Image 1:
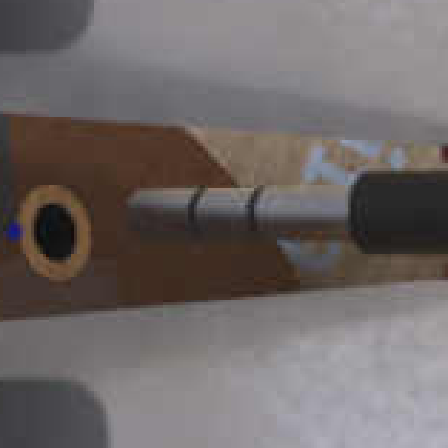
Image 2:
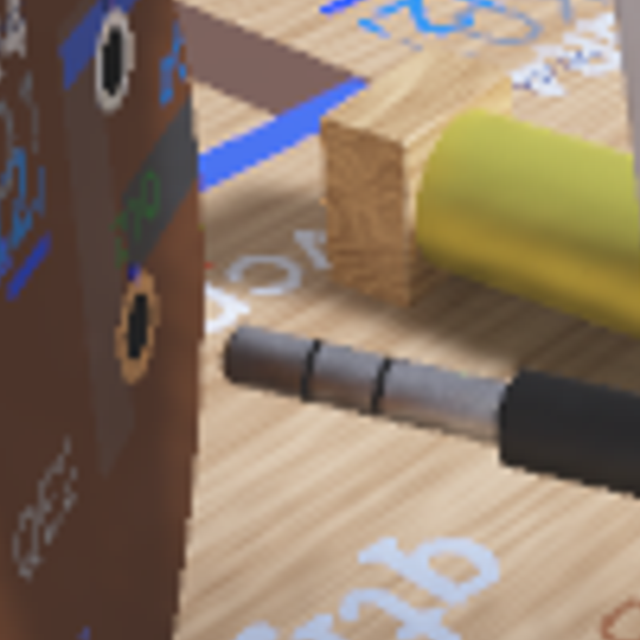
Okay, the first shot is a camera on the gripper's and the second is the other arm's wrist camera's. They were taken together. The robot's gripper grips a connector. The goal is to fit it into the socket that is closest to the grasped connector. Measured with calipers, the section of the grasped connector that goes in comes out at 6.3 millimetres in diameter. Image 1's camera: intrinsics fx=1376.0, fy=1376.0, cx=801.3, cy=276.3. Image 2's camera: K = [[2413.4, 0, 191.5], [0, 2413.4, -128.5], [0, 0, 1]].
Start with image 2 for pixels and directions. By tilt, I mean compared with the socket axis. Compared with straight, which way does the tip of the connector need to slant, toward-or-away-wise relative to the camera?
Toward the camera
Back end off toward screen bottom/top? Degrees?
Toward screen bottom, 6°
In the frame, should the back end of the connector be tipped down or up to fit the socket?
up
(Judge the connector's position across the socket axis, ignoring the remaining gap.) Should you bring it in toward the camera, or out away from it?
In toward the camera
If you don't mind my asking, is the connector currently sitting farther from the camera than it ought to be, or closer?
farther
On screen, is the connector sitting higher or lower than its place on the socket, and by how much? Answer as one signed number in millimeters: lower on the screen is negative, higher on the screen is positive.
-2 mm
